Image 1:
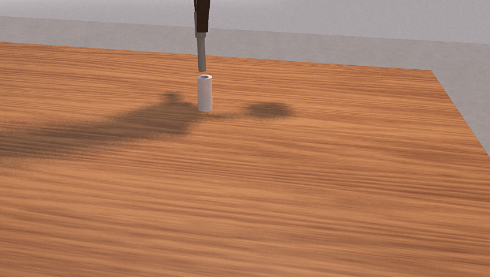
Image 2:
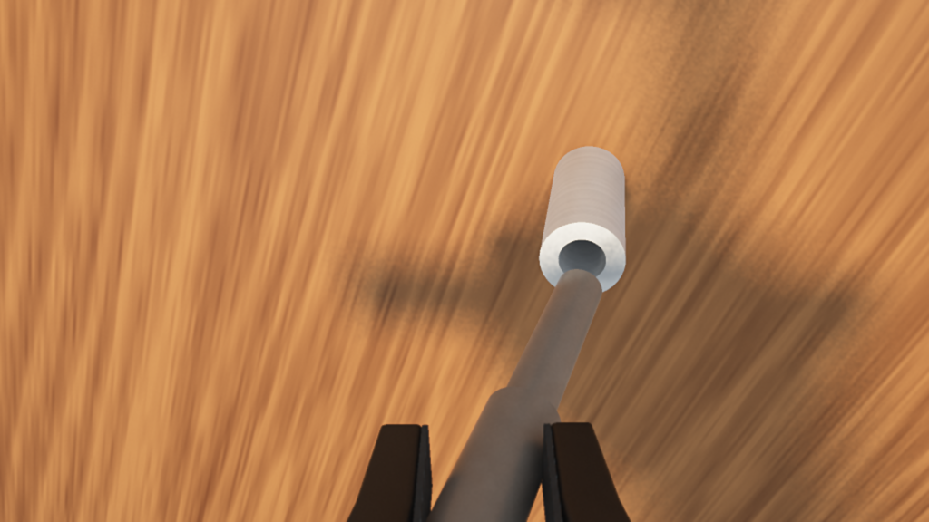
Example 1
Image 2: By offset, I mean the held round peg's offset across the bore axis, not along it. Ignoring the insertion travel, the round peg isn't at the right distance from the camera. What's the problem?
It's too far from the camera.
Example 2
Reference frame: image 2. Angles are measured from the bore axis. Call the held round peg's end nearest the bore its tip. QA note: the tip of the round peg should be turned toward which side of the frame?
Left
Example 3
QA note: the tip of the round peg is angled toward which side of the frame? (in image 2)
Right
